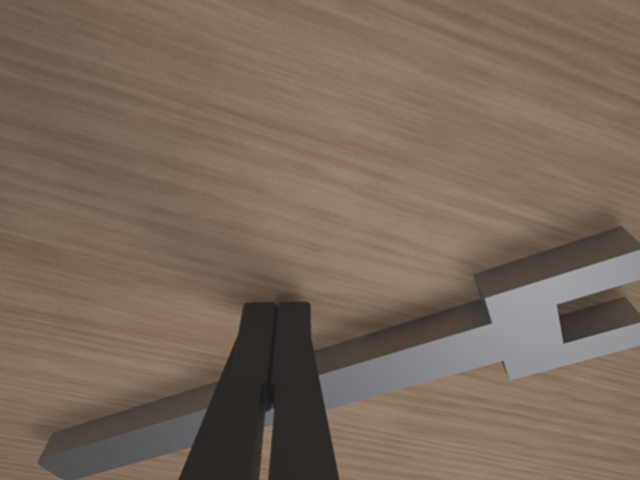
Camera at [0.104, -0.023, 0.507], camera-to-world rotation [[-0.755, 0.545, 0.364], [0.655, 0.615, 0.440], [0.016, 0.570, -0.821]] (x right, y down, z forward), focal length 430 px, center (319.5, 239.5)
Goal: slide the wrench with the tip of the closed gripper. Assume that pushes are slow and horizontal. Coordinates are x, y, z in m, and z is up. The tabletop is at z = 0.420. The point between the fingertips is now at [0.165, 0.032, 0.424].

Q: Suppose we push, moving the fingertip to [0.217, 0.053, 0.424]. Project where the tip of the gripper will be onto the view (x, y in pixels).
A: [208, 425]

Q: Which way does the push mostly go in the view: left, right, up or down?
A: down

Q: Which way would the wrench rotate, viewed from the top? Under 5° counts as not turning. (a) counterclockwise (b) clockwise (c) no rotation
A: a
